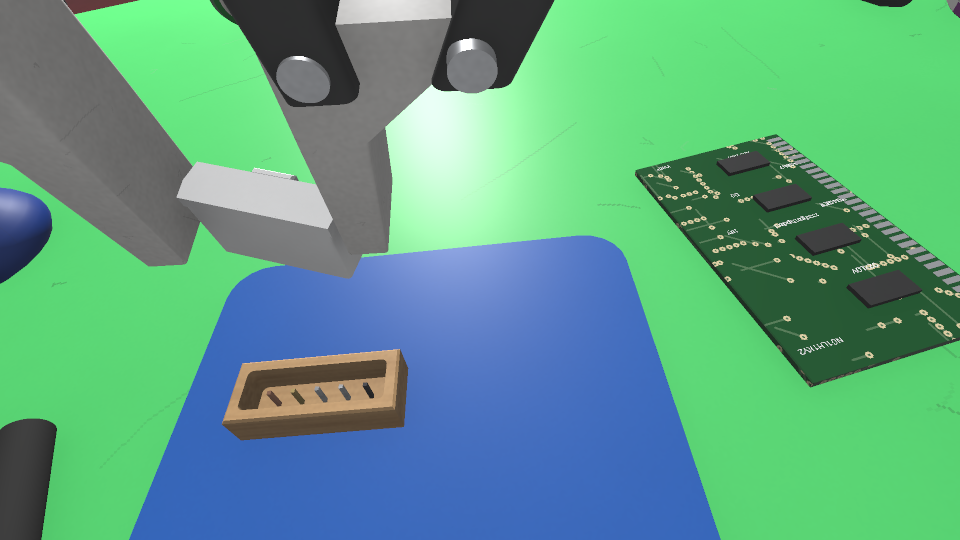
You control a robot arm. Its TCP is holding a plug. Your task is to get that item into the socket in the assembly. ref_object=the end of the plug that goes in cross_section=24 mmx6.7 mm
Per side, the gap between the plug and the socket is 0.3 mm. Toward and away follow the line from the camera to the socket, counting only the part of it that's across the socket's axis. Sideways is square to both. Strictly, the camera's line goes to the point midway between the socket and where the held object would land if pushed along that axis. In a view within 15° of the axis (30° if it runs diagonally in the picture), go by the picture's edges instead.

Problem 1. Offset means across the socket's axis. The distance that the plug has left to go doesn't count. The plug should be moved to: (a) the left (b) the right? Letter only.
a
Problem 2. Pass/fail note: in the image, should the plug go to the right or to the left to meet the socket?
To the left
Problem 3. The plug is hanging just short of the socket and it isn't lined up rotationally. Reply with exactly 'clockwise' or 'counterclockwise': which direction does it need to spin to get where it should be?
counterclockwise
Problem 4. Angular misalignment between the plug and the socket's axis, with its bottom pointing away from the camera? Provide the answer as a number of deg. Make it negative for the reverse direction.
11
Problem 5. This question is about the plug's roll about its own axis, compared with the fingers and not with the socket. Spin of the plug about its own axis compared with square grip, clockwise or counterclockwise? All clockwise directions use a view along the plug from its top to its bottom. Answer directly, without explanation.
Clockwise
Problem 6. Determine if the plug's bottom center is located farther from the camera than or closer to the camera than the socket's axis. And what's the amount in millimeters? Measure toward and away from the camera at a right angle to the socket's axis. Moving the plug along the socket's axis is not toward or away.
Farther, 16.7 mm
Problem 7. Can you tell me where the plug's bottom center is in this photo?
(295, 250)
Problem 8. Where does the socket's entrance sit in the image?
(313, 384)
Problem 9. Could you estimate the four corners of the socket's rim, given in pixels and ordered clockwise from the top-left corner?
(248, 371), (387, 358), (383, 398), (236, 410)
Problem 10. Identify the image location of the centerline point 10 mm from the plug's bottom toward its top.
(272, 214)
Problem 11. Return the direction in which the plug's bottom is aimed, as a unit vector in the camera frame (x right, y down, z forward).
[0.03, 0.52, 0.85]
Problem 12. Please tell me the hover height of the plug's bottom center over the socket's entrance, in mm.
13.4 mm
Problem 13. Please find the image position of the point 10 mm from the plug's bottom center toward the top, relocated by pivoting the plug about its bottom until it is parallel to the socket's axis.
(270, 206)
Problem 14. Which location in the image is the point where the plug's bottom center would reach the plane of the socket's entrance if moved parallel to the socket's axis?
(322, 297)
